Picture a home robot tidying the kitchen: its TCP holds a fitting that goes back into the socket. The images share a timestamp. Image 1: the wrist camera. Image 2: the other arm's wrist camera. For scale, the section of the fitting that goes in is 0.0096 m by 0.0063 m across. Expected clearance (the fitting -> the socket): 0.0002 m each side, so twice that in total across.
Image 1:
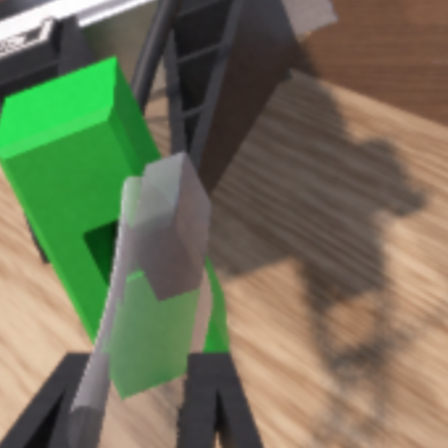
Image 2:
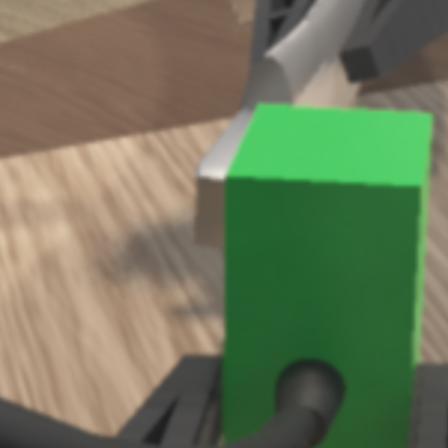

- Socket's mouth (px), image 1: [116, 252]
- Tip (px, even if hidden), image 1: [179, 180]
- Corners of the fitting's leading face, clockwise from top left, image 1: [150, 163], [185, 151], [207, 197], [173, 210]
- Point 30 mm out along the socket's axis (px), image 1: [110, 392]
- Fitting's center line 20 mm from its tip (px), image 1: [166, 265]
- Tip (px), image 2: [219, 213]
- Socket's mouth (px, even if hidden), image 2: [335, 289]
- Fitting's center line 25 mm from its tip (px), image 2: [284, 120]
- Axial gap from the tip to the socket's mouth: 1 mm
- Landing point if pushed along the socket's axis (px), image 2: [217, 217]
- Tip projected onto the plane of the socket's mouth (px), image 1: [179, 177]

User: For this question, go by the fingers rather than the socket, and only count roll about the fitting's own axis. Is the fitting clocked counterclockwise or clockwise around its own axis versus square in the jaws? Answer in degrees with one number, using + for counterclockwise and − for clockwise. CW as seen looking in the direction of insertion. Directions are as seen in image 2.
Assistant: +23.2

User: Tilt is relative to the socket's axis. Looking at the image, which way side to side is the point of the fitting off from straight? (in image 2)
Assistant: Left

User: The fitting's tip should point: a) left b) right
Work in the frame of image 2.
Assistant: b

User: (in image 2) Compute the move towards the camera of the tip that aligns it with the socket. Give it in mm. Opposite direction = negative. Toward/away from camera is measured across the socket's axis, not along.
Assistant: -4

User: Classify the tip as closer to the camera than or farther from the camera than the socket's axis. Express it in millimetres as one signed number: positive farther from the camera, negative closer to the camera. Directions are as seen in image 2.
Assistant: -4

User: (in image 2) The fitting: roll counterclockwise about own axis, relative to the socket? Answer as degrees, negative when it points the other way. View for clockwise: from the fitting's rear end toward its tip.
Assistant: +1.6

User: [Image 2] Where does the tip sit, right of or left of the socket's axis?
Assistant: Left

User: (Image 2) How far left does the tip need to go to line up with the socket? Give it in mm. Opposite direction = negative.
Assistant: -14

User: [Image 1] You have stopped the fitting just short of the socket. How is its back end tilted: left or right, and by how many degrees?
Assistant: Left, 6.1°

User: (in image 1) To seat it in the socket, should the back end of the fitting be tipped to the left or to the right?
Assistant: right
